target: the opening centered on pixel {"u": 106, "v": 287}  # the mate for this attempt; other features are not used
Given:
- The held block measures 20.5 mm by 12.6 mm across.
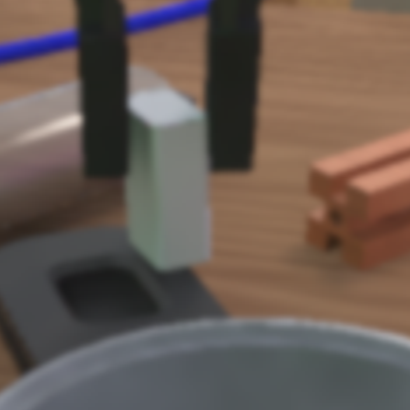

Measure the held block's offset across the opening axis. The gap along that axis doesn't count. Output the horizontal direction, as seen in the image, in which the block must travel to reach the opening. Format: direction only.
left

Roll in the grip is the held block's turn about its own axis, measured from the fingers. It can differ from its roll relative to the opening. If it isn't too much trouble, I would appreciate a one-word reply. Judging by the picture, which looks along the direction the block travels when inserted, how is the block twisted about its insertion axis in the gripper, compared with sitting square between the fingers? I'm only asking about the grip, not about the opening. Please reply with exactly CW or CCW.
CCW

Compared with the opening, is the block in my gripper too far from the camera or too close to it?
It's too far from the camera.

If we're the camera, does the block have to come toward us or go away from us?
toward us

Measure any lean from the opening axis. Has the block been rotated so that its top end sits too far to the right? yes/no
no

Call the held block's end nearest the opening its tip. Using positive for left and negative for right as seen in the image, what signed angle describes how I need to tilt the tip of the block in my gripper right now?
2°
